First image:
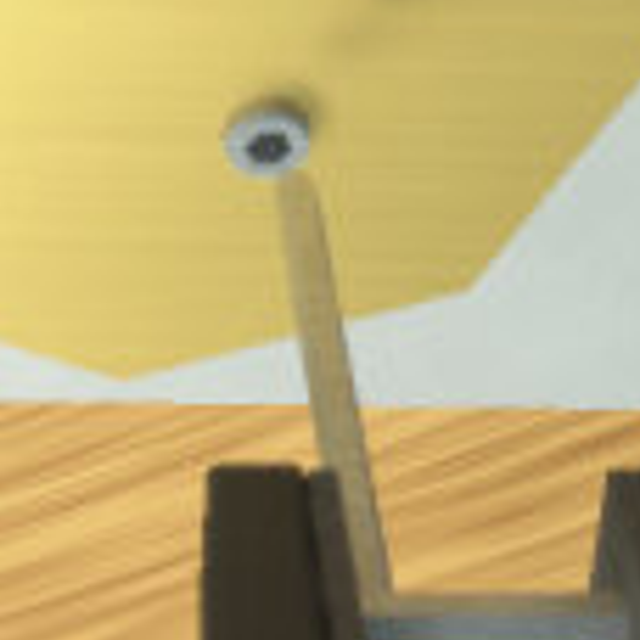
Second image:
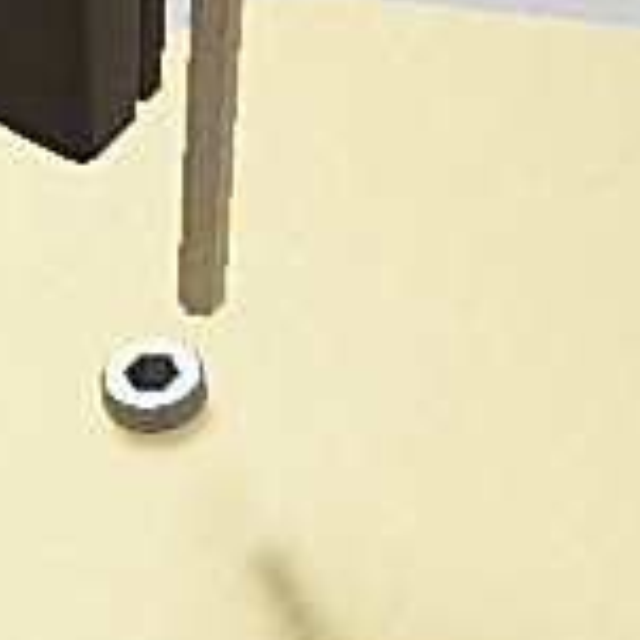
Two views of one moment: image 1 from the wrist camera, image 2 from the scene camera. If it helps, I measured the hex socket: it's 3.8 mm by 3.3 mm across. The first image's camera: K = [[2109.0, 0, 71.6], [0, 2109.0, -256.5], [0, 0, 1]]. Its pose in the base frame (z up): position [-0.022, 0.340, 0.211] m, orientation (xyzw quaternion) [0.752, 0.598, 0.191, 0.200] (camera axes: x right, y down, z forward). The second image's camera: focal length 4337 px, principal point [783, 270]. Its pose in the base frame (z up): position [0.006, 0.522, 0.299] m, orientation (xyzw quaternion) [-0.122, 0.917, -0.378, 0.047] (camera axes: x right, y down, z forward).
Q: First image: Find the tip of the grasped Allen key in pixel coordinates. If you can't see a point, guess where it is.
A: [294, 185]

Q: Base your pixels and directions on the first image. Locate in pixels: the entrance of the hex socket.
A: [269, 149]

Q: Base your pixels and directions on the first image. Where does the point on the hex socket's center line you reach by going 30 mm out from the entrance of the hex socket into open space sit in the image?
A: [324, 448]

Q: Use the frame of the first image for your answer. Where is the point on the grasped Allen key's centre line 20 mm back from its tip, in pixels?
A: [327, 366]

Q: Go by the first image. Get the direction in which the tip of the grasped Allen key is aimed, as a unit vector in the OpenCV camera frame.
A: [-0.01, -0.42, 0.91]

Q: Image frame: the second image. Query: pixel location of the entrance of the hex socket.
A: [151, 372]

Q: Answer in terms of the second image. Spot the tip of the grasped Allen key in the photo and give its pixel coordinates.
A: [201, 303]

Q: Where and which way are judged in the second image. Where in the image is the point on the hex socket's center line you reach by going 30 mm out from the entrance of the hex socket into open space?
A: [105, 48]

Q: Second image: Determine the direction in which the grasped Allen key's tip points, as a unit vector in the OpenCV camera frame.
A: [-0.13, 0.68, 0.72]

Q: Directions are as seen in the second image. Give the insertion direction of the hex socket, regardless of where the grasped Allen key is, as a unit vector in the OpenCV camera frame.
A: [-0.01, 0.70, 0.71]

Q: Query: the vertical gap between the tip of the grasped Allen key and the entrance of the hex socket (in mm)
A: 9.7

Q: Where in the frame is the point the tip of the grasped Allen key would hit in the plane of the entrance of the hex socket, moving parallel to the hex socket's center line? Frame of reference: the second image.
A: [213, 402]

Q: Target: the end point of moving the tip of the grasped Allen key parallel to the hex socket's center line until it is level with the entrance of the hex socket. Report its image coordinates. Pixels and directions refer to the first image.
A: [278, 100]

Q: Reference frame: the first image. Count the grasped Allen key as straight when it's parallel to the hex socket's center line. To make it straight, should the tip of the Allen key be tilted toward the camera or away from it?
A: The tip should be tilted 7° toward the camera.

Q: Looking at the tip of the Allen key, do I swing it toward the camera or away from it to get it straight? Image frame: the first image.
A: Toward

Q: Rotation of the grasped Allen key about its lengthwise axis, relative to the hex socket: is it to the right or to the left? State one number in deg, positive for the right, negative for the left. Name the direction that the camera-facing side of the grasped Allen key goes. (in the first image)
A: -3

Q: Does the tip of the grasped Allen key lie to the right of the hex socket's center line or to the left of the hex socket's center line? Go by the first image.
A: right

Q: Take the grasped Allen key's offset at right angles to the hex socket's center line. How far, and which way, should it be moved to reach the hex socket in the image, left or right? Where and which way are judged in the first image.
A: 1.4 mm left

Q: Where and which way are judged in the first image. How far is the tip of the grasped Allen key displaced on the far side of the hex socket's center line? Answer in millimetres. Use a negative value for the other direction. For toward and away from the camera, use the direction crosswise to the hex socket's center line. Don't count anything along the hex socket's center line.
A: -5.1

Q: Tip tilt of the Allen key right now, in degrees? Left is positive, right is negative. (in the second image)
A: +7°
